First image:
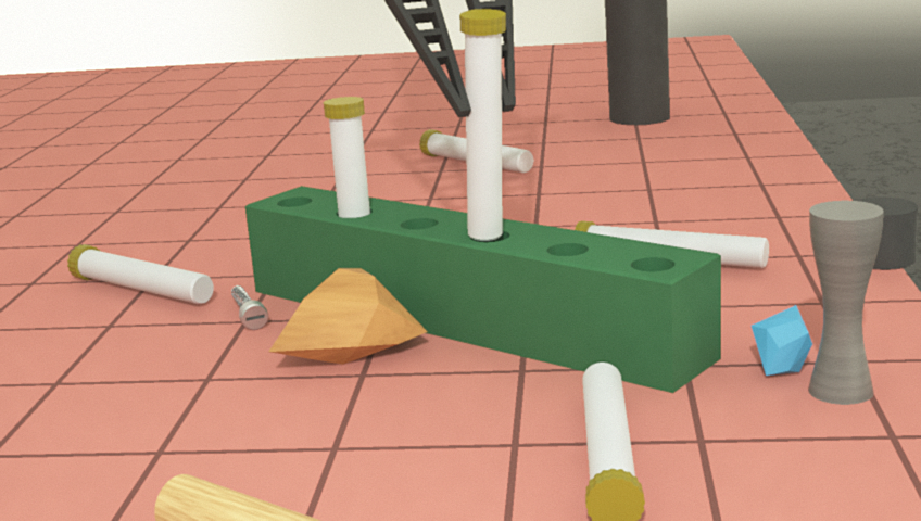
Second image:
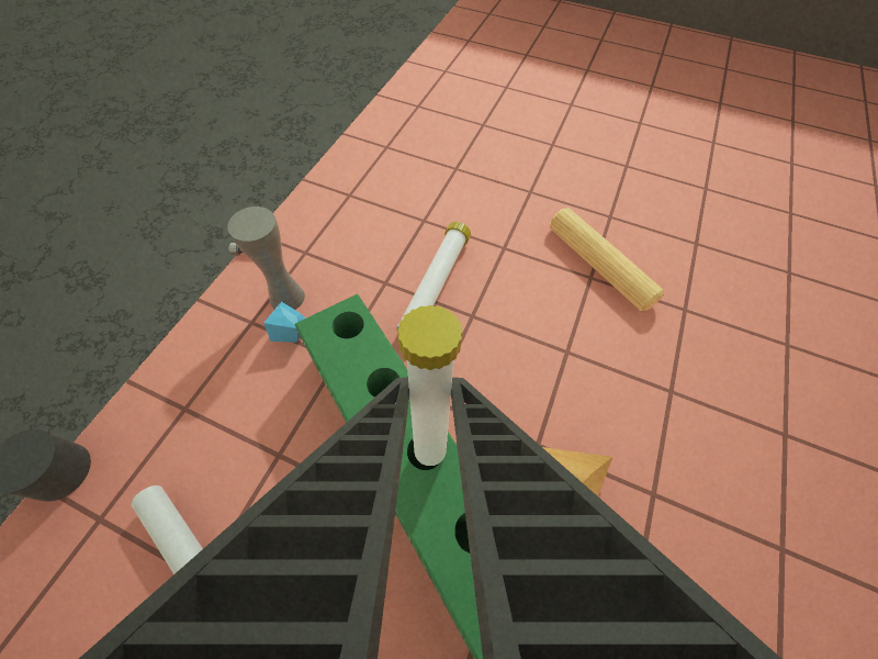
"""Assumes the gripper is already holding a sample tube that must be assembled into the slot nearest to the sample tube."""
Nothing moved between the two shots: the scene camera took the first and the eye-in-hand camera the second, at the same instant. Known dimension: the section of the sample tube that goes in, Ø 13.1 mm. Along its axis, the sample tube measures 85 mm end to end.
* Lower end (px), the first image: [485, 235]
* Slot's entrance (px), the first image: [490, 236]
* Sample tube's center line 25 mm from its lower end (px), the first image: [484, 173]
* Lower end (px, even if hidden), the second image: [430, 450]
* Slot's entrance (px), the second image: [425, 451]
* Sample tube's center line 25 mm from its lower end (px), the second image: [430, 426]
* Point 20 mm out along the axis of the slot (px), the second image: [425, 437]
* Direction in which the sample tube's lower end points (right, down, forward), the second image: [0.00, 0.59, 0.81]
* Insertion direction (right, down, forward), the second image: [-0.02, 0.50, 0.87]
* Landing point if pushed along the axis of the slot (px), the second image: [430, 451]
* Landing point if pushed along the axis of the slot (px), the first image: [485, 236]
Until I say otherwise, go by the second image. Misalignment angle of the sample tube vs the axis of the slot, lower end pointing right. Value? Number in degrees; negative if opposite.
+1.0
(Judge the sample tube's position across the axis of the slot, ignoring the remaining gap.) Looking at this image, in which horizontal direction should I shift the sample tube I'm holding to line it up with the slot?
To the left.
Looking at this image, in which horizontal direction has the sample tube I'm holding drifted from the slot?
To the right.
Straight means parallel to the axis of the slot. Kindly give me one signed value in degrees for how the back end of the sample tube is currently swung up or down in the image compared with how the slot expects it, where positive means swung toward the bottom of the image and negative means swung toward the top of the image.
-5.8°
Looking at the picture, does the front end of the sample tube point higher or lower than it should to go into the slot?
lower
